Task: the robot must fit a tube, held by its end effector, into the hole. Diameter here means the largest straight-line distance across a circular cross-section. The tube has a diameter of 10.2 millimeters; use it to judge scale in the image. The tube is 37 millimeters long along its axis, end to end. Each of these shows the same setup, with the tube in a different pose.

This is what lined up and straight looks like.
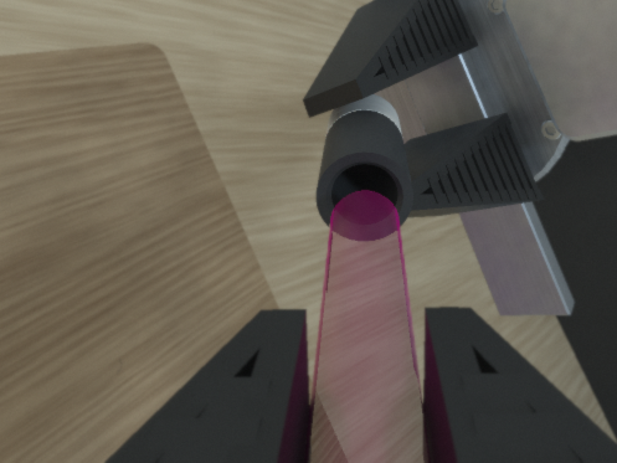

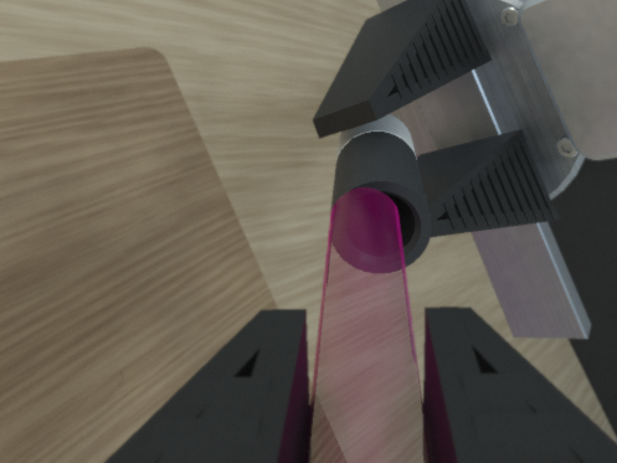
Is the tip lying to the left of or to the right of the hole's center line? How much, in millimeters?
Left, 2 mm

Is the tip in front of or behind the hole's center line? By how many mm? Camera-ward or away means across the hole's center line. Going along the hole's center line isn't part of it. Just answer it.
In front, 3 mm
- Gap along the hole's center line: 1 mm

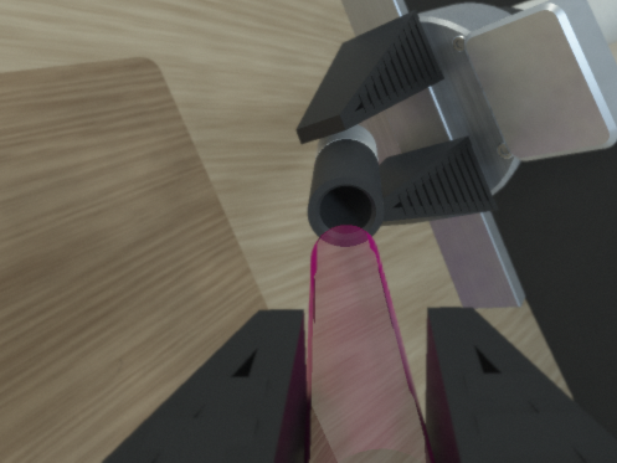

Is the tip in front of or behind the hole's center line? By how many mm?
In front, 9 mm
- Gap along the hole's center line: 25 mm

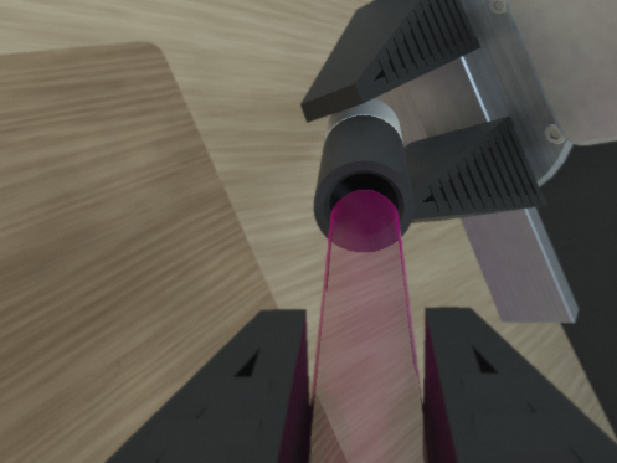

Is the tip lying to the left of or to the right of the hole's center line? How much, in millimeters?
0 mm

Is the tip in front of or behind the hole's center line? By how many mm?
0 mm
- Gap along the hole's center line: 3 mm

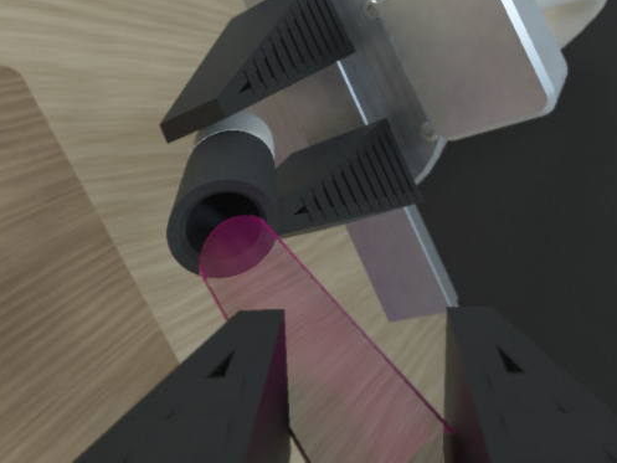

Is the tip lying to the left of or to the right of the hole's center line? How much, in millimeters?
Right, 2 mm
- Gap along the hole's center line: 4 mm

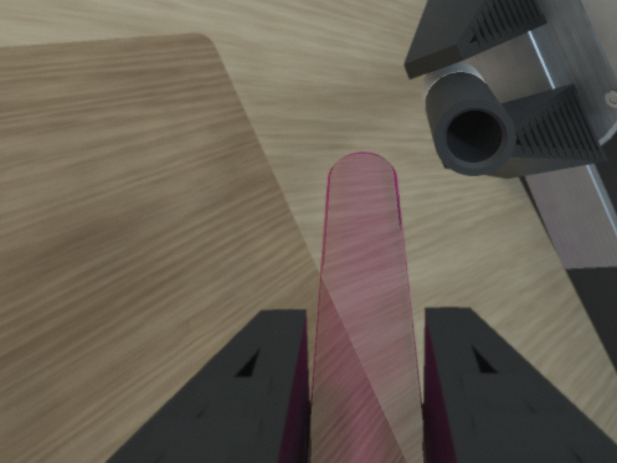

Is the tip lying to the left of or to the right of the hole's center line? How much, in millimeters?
Left, 20 mm

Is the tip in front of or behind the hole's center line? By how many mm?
In front, 8 mm
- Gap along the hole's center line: 22 mm

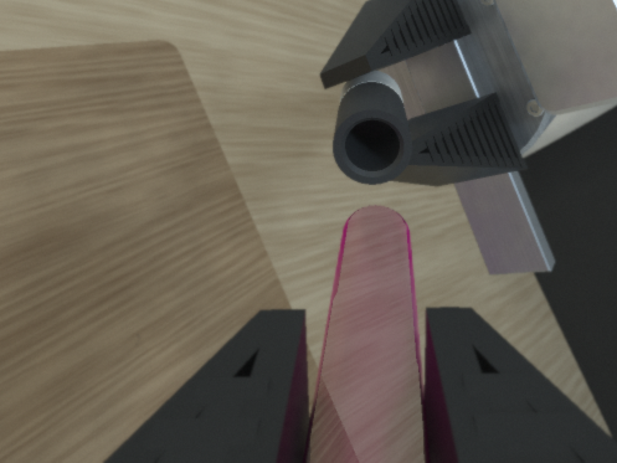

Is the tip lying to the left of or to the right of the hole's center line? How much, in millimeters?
0 mm

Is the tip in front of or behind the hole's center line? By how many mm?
Behind, 3 mm
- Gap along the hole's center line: 23 mm

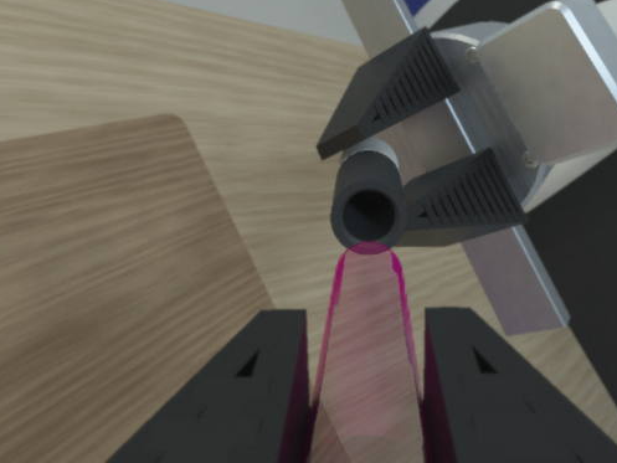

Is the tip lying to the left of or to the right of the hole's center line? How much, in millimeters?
0 mm

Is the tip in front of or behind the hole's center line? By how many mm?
In front, 4 mm
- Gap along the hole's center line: 26 mm
